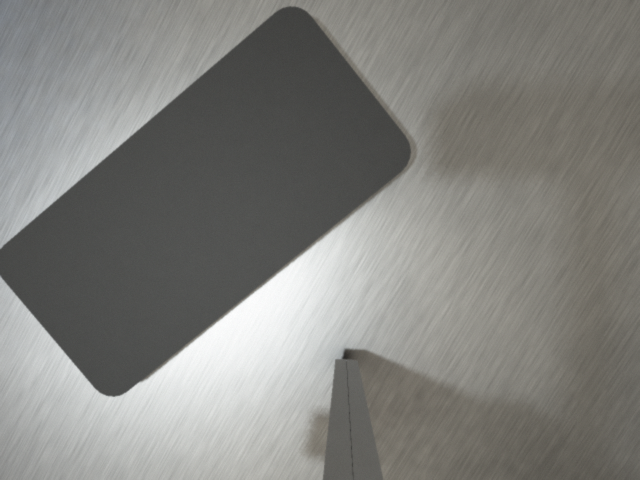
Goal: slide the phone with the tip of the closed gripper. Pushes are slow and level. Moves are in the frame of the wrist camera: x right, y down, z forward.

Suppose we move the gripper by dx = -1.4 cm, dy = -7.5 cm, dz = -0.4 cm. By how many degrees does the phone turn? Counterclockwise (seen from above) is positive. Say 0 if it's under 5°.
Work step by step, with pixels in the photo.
The push goes from (345, 367) to (310, 179).
In the photo, it goes mostly up.
The center of mass is at (203, 209).
The push's line passes right of the center of mass.
Pushing up, right of the center of mass, turns it counterclockwise.
Answer: 17

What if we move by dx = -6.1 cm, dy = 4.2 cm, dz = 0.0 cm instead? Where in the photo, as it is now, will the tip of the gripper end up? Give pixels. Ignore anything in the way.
(194, 472)
